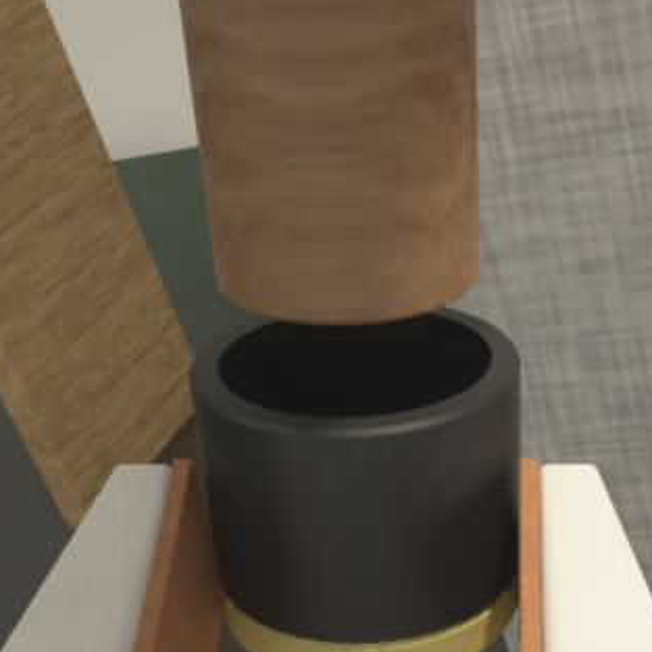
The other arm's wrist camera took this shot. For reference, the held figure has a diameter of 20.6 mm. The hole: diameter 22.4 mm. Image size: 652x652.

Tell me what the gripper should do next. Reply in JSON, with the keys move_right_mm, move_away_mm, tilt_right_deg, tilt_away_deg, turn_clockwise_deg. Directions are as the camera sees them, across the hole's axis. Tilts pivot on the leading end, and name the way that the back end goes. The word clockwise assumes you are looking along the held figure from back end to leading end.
{"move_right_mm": 0.0, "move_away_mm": 0.0, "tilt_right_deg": 0, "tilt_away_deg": 0, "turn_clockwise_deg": 0}

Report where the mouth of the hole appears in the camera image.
(356, 357)

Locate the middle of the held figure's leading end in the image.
(350, 277)

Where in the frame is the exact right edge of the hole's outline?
(491, 350)

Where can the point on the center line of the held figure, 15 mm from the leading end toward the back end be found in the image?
(335, 76)

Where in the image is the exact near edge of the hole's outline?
(360, 417)

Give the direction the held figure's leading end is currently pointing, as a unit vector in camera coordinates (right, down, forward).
[0.00, 0.83, 0.56]

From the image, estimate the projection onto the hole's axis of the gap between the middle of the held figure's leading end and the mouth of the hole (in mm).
6.7 mm

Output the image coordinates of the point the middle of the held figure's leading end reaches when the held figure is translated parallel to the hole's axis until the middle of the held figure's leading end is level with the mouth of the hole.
(356, 357)

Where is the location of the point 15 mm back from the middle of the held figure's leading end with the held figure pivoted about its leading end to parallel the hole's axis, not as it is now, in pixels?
(335, 76)
